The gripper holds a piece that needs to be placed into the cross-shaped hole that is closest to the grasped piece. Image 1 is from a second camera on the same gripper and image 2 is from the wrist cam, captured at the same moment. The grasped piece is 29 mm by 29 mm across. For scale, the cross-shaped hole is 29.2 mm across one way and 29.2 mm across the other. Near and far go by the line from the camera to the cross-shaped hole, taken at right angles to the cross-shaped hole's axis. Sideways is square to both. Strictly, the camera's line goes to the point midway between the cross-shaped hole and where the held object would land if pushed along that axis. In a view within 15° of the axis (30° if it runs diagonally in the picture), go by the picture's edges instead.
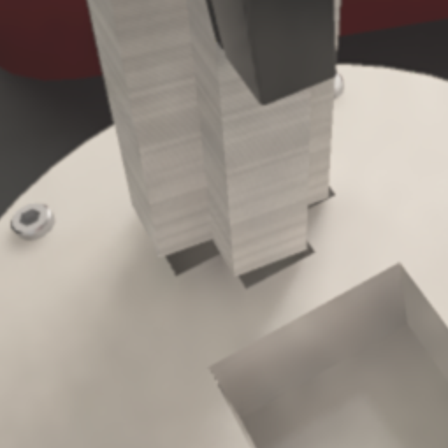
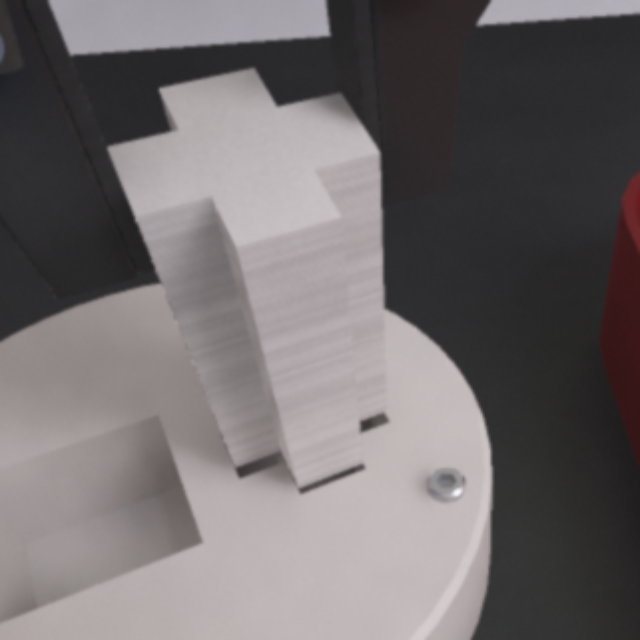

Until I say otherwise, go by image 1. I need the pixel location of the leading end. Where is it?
(232, 200)
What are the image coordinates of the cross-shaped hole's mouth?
(242, 209)
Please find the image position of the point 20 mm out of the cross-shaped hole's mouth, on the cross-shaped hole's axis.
(211, 128)
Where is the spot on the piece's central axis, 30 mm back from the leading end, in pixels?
(221, 51)
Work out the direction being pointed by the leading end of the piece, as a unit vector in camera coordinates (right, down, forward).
[-0.14, 0.64, 0.75]
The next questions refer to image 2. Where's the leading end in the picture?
(301, 412)
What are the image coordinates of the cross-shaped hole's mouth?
(305, 427)
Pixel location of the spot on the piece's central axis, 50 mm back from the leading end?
(254, 189)
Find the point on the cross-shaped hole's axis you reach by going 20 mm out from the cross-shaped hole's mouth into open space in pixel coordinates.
(283, 345)
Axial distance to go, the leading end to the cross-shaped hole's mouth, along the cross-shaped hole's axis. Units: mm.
3.1 mm
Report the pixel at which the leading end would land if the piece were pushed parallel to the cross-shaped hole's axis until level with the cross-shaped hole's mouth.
(304, 424)
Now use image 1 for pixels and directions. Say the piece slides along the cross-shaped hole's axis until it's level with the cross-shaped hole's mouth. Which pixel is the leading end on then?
(236, 212)
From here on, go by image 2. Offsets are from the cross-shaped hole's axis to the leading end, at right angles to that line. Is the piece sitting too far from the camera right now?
Yes
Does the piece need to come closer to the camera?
Yes.
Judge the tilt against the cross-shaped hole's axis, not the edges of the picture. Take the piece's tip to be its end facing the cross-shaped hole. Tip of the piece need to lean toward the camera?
Yes
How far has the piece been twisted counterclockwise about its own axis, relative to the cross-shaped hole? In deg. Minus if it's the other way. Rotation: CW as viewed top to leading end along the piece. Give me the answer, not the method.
0
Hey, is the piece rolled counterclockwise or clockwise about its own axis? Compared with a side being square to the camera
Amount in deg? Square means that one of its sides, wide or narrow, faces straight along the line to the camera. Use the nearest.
counterclockwise, 11°
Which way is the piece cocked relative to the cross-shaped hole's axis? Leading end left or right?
left
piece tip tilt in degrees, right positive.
-2
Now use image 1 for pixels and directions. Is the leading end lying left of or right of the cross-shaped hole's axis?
left
